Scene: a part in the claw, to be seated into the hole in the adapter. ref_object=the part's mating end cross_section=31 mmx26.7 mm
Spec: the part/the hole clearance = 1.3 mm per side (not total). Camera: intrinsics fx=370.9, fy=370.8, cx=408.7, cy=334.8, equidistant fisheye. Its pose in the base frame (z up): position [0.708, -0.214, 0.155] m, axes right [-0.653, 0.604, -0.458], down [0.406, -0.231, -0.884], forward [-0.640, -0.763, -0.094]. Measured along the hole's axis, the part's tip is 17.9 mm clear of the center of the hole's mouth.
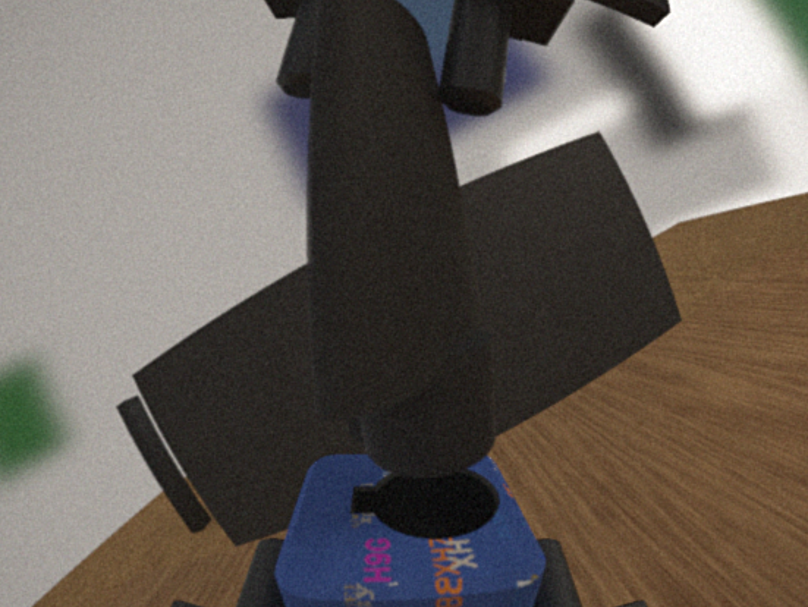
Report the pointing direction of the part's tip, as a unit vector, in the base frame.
[0.19, -0.31, -0.93]
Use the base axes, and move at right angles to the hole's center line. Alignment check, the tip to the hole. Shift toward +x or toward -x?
-x
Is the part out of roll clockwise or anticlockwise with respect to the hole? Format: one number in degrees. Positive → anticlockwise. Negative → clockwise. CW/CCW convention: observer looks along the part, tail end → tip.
-30
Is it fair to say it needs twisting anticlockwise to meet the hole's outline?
Yes
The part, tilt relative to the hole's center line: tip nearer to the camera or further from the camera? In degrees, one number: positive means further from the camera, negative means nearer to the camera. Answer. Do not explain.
1
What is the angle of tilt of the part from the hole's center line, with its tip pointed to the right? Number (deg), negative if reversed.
6
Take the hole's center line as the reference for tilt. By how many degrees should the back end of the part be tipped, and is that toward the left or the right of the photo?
6°, toward the right.
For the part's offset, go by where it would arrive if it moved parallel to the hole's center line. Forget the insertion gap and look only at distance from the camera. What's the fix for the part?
Move it away from the camera.
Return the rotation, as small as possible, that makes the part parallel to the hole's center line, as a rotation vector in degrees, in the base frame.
[-4, -4, 1]
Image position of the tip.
(430, 443)
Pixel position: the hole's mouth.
(434, 496)
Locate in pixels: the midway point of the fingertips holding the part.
(384, 95)
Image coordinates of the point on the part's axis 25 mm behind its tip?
(418, 324)
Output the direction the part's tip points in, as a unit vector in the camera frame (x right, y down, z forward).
[0.11, 0.97, 0.20]
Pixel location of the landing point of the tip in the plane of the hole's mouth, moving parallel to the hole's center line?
(429, 511)
